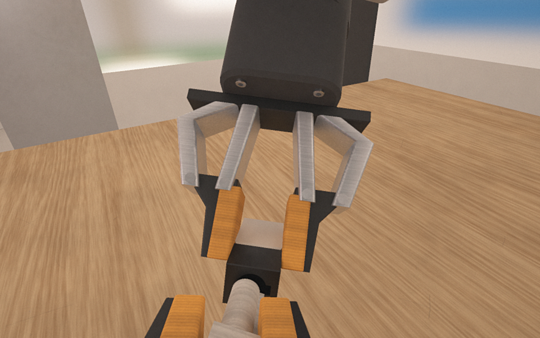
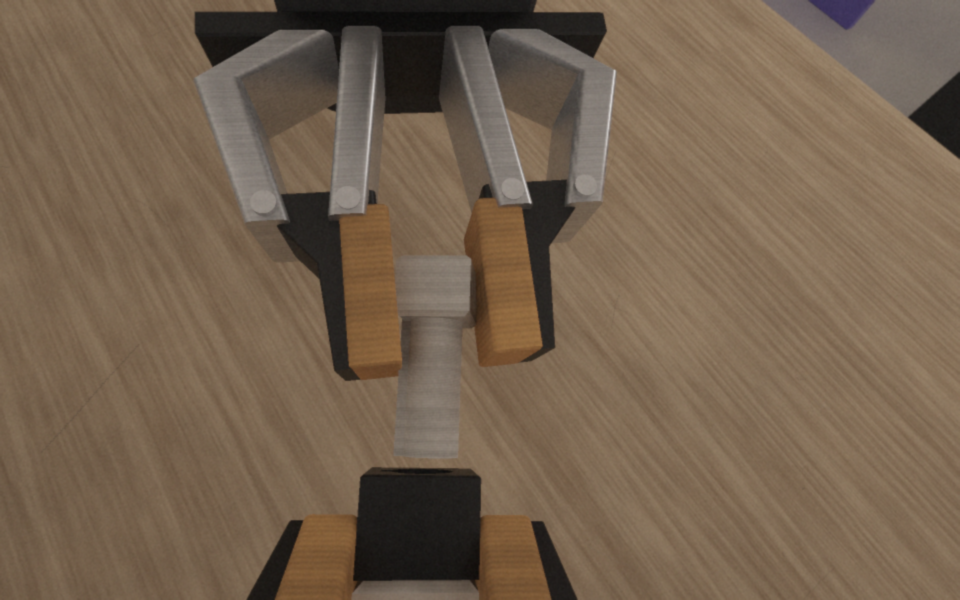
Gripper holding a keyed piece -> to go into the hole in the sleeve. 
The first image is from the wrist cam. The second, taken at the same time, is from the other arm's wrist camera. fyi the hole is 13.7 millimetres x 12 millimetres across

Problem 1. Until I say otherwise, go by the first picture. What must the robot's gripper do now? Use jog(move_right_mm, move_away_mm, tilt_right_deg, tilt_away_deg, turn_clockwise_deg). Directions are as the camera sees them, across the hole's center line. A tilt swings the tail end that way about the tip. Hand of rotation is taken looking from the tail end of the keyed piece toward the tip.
jog(1.6, -0.2, 0, 0, -11)
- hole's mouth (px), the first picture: [250, 287]
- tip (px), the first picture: [245, 291]
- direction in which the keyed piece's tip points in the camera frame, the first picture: [0.07, -0.21, 0.97]
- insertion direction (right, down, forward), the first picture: [0.06, -0.22, 0.97]
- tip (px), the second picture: [430, 456]
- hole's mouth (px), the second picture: [421, 471]
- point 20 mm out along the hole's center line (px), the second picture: [426, 365]
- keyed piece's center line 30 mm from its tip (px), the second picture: [437, 304]
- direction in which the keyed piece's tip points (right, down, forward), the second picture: [-0.03, 0.97, -0.23]
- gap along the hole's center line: 2.7 mm
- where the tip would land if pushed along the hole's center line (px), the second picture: [430, 471]
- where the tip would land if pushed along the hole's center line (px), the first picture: [246, 287]
